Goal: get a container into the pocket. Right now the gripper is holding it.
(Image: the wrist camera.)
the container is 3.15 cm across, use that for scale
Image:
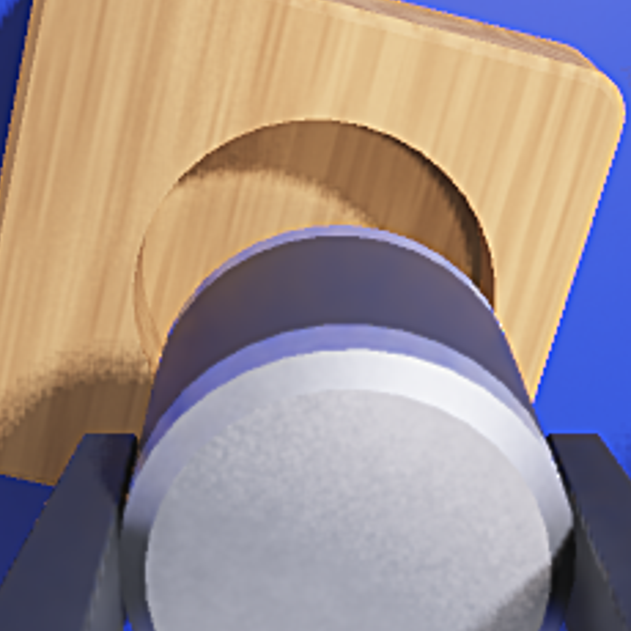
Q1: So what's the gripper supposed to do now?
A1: It's lined up and straight, so push it straight in.

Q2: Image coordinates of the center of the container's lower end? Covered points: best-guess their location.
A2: (335, 394)

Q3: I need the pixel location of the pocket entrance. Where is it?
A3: (314, 301)

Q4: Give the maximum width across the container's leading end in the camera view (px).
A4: 310

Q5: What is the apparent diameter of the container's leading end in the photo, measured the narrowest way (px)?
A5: 291

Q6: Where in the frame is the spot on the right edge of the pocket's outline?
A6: (495, 287)

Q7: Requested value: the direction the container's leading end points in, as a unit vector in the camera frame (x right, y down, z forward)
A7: [0.00, -0.39, 0.92]

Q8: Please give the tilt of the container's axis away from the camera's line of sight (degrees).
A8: 20

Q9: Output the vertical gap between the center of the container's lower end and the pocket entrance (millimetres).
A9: 35.2

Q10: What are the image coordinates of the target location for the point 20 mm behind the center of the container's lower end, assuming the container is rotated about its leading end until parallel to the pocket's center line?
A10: (342, 481)

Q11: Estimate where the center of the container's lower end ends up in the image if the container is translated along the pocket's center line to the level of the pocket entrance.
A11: (325, 283)
